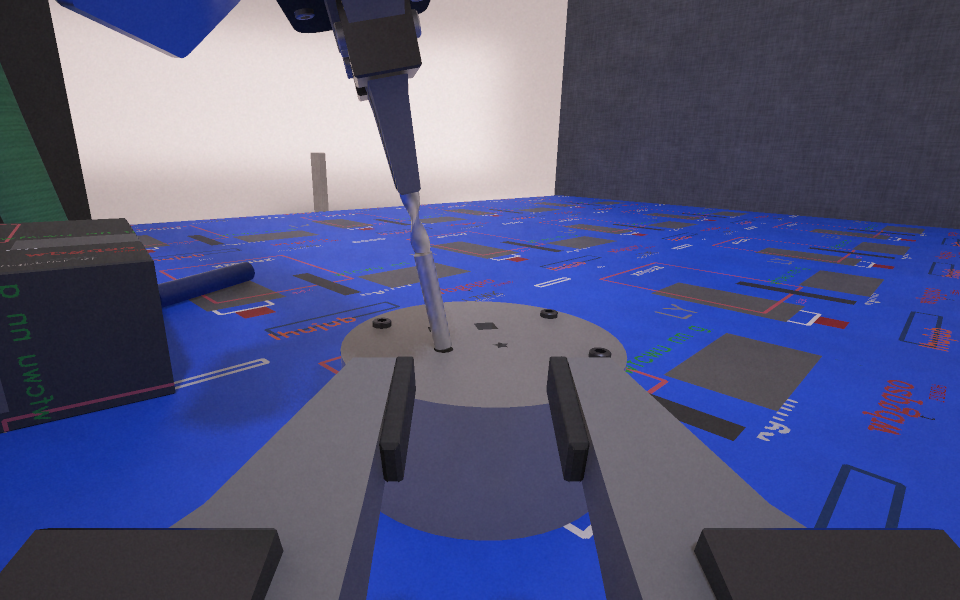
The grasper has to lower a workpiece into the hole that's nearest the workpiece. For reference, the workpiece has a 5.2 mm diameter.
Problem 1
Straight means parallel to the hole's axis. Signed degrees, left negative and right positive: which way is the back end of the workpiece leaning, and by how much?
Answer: -11.9°

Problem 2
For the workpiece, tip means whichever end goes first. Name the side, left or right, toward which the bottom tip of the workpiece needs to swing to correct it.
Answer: left

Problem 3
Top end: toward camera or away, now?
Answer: toward

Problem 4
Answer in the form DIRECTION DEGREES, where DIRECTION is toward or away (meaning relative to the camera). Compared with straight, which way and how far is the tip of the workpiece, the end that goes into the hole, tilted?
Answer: away 2.2

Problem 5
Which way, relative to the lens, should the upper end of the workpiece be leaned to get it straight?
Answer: Away from the lens
